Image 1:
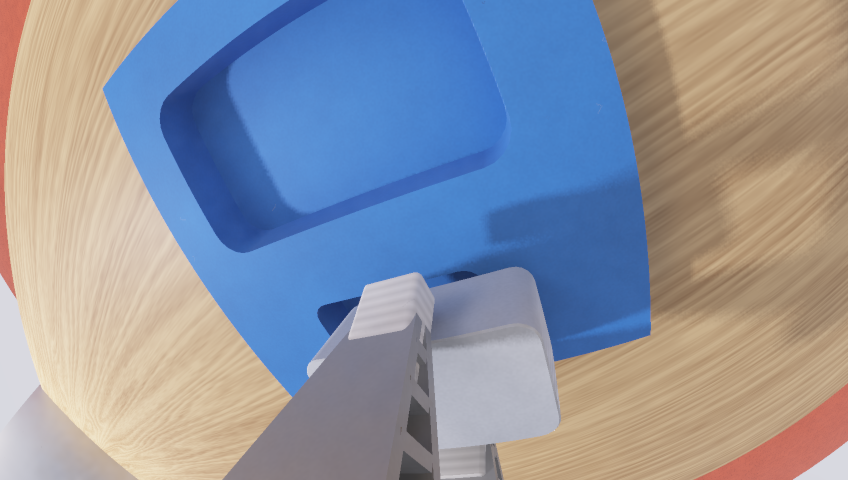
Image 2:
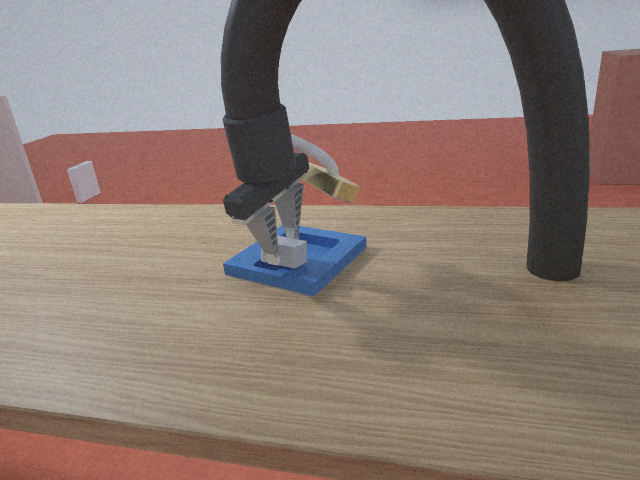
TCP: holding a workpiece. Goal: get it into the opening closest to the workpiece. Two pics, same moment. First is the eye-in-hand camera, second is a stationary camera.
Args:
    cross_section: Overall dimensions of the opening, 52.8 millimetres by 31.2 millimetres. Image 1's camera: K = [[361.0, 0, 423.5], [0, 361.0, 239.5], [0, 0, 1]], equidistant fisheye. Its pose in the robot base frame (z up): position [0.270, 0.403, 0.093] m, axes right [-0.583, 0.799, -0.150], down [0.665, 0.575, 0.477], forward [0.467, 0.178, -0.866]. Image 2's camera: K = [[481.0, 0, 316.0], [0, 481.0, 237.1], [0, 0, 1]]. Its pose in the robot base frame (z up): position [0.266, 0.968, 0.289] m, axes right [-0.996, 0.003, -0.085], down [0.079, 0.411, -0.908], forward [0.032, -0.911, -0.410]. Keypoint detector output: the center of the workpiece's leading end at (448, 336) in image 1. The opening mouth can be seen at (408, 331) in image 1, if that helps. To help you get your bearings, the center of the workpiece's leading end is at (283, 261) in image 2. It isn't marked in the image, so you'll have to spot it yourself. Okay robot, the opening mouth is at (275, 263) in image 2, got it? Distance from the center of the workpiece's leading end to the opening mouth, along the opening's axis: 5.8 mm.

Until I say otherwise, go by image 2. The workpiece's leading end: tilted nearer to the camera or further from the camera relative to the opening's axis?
nearer

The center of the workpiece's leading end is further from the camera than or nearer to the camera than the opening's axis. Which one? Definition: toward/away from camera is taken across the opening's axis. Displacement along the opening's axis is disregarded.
nearer

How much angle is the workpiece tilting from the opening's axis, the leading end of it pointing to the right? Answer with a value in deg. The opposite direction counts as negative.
-7

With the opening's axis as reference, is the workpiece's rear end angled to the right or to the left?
right

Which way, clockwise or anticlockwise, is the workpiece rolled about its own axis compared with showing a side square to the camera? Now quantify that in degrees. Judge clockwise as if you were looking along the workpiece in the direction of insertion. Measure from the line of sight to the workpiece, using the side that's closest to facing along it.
clockwise, 35 deg
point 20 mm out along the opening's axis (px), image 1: (393, 383)
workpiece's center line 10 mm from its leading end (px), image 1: (442, 358)
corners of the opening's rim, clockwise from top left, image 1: (310, 307), (477, 266), (509, 349), (358, 375)
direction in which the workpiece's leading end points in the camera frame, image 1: [0.21, -0.31, 0.92]
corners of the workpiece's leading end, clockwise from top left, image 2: (259, 261), (274, 255), (308, 261), (294, 268)
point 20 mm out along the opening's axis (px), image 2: (273, 249)
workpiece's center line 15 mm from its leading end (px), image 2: (283, 249)
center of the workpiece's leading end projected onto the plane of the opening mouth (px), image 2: (284, 265)
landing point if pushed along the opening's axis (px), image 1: (450, 322)

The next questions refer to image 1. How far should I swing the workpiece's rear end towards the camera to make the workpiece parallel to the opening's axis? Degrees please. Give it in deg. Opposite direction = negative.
-9

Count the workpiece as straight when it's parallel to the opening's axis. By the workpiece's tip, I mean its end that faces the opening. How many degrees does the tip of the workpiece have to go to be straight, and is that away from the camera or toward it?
9°, toward the camera
